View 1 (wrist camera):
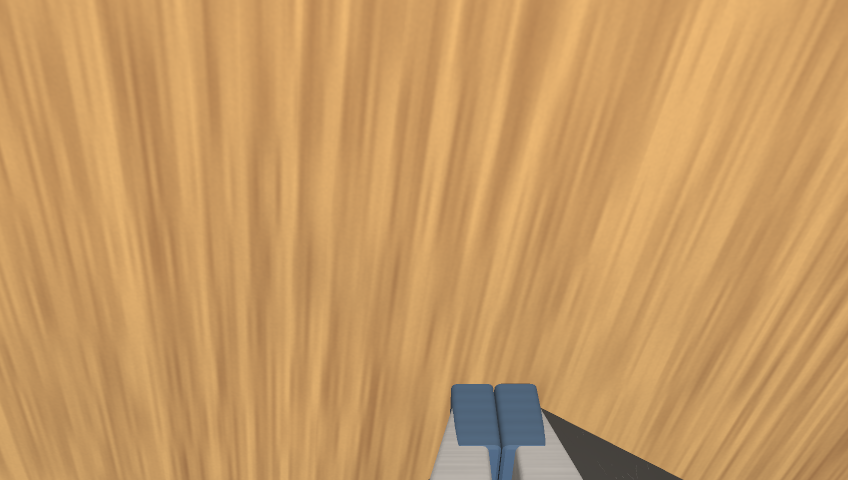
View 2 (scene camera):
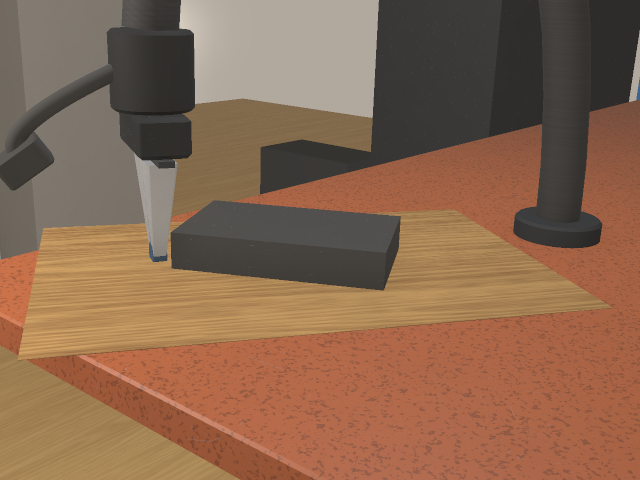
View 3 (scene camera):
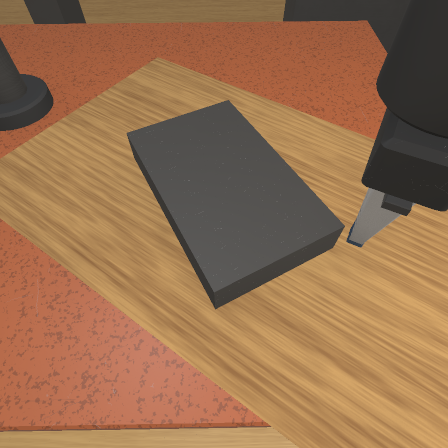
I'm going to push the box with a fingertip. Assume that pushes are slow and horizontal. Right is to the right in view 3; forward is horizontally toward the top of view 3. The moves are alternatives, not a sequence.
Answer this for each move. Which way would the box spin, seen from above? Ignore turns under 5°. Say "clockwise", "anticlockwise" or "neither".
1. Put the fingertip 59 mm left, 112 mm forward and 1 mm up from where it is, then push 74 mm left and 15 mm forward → anticlockwise
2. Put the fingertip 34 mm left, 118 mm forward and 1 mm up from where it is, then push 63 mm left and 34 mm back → anticlockwise
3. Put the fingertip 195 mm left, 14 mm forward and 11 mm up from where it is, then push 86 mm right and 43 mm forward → neither
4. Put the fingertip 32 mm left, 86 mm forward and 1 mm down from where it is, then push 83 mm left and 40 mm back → clockwise
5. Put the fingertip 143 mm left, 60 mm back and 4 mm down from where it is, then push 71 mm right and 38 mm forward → anticlockwise
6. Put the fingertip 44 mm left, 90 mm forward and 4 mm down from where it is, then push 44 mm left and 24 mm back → neither
